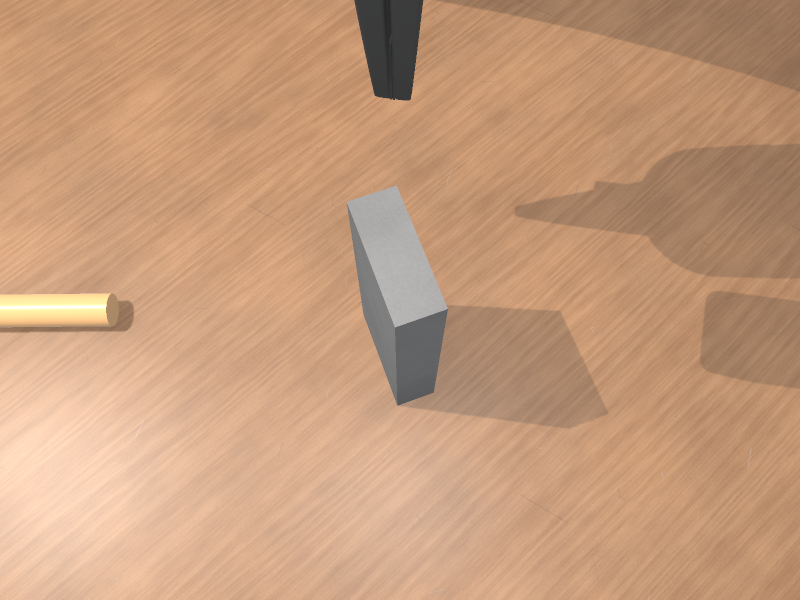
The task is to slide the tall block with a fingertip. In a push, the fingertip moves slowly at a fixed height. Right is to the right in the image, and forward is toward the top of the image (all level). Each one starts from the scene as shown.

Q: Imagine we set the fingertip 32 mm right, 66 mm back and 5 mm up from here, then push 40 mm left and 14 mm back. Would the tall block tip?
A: Yes

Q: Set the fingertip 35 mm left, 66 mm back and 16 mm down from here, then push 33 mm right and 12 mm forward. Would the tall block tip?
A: Yes.

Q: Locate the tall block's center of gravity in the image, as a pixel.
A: (397, 312)

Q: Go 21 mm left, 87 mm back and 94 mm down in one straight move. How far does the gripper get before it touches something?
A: About 61 mm
